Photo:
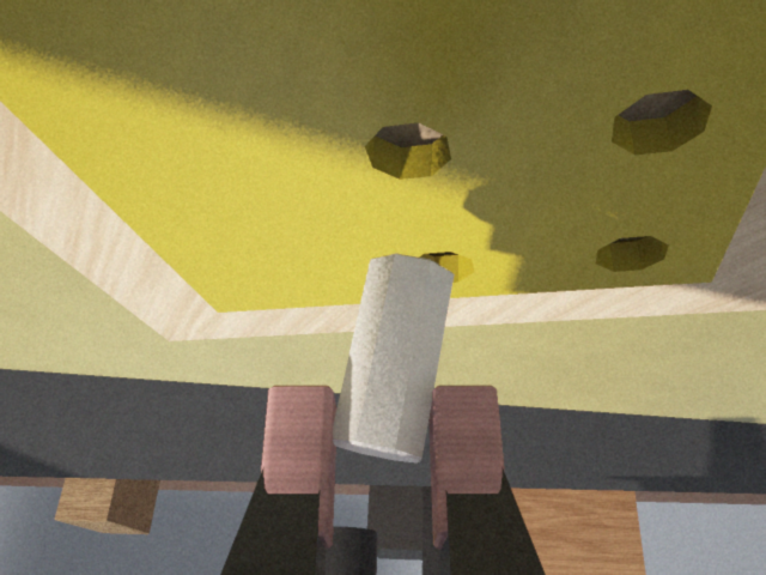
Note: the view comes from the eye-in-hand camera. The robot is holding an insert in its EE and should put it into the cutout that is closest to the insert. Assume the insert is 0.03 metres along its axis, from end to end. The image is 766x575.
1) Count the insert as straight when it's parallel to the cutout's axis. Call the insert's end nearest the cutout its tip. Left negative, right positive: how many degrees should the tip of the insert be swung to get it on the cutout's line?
-9°

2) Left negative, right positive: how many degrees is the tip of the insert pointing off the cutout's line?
9°

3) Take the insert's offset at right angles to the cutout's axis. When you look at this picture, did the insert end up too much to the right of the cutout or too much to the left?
right

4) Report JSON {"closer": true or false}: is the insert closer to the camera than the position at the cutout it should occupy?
{"closer": false}

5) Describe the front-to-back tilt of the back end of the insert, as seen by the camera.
Leaning away from the camera
